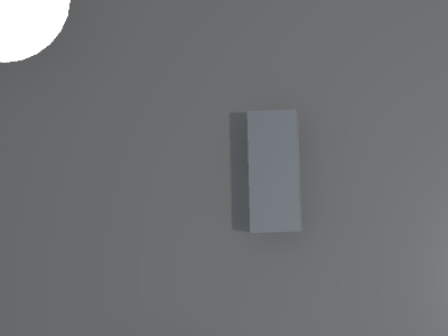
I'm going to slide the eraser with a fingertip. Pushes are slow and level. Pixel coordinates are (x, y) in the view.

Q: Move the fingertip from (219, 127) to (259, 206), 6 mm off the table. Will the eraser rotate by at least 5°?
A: Yes.
